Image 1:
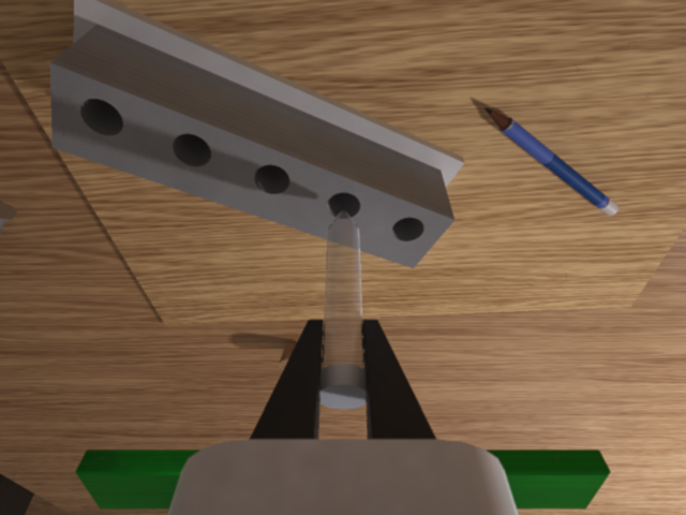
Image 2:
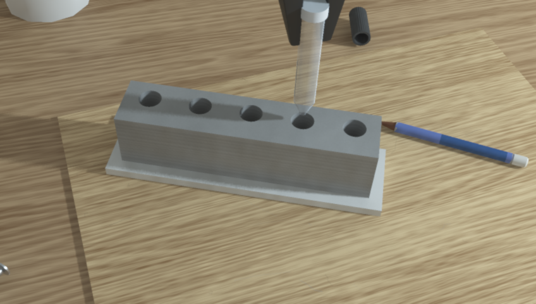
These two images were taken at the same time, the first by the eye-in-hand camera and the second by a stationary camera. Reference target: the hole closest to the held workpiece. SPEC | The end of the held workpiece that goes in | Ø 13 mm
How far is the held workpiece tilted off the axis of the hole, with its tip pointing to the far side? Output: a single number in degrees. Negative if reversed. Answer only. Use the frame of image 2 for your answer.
0.3

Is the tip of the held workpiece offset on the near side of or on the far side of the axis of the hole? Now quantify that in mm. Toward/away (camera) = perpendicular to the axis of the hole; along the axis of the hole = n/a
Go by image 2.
Far side, 0.5 mm

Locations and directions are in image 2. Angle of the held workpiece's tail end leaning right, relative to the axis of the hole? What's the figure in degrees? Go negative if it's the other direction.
0.0
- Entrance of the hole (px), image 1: [343, 206]
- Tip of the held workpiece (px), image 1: [343, 213]
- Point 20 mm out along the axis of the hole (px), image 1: [343, 237]
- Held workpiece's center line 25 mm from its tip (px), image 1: [343, 255]
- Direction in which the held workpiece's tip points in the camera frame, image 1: [0.00, -0.72, 0.70]
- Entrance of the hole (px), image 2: [302, 120]
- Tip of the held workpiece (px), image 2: [302, 113]
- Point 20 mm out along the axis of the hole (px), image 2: [305, 97]
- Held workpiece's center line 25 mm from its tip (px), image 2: [305, 84]
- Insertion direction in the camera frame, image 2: [-0.03, 0.66, 0.75]
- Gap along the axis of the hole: 5.8 mm
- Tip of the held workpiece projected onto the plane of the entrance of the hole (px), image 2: [302, 120]
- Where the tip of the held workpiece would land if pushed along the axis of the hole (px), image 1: [343, 205]
